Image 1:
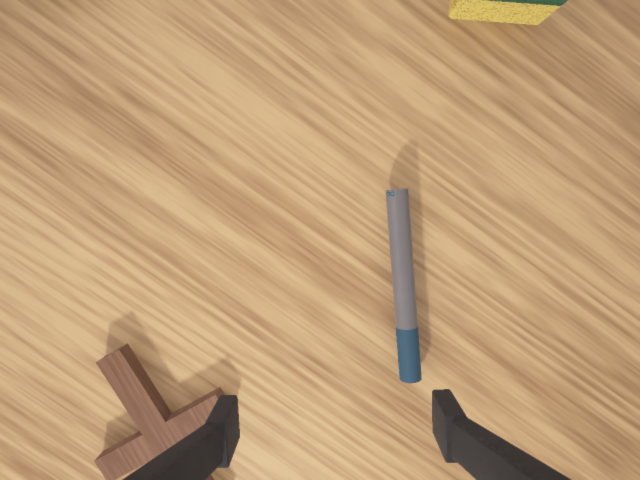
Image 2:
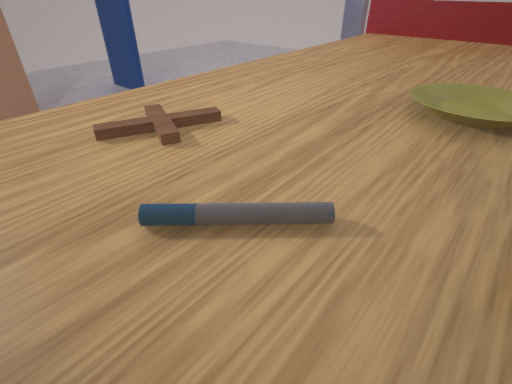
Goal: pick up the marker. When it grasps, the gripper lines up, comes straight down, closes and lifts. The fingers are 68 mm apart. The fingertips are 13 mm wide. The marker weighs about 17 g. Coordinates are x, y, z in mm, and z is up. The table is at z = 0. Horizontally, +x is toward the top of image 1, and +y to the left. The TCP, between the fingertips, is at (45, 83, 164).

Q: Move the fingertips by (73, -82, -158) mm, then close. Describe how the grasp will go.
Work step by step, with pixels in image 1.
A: Open fingertips: (400, 201) and (496, 198)
Their height above the table: 5 mm
Way in: a finger hits the marker at (400, 213).
Answer: A finger hits the marker on the way in.

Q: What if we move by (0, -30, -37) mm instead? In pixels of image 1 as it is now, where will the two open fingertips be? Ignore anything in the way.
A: (325, 371) and (479, 367)

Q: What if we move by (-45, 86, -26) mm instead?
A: (58, 478) and (213, 475)

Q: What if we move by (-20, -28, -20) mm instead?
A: (318, 437) and (487, 433)

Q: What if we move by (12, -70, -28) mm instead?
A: (421, 354) and (587, 350)

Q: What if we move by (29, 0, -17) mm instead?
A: (247, 321) and (423, 316)

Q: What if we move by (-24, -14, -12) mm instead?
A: (282, 458) and (459, 454)
